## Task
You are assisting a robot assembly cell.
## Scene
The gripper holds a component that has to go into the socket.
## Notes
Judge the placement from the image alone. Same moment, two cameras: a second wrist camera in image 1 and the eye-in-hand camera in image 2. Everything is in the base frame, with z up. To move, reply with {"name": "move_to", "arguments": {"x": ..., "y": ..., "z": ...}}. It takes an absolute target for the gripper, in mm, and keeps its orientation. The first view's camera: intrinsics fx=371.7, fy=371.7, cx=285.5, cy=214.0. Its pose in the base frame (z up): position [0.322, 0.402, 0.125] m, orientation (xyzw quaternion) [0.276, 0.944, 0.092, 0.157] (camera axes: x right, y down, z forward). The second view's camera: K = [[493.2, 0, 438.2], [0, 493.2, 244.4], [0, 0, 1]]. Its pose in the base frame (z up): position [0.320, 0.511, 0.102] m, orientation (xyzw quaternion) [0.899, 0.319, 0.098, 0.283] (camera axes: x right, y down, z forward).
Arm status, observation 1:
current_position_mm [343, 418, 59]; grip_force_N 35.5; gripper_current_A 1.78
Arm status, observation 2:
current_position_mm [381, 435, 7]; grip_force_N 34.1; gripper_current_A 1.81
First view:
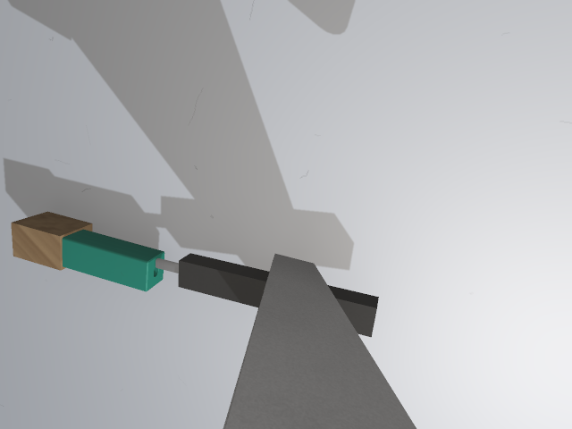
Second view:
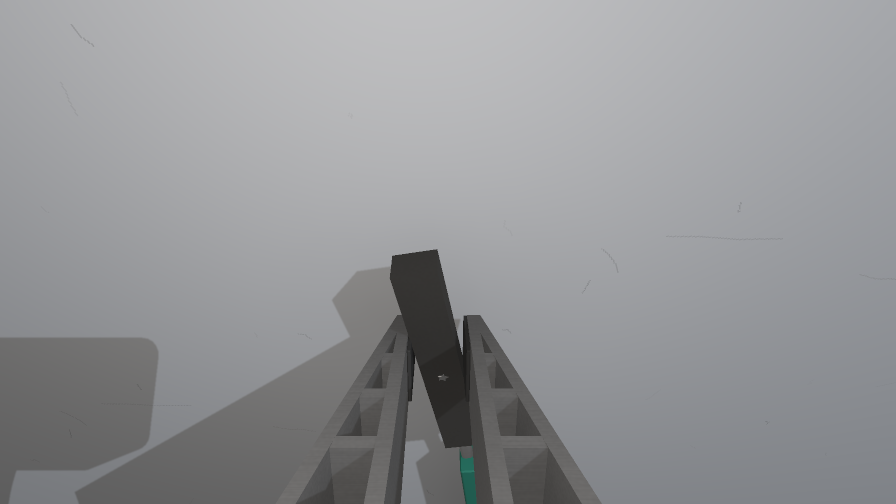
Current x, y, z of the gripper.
[381, 435, 7]
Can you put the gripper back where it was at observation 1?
{"name": "move_to", "arguments": {"x": 343, "y": 418, "z": 59}}
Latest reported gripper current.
1.81 A
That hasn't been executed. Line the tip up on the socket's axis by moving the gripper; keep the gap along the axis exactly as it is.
{"name": "move_to", "arguments": {"x": 384, "y": 438, "z": 7}}
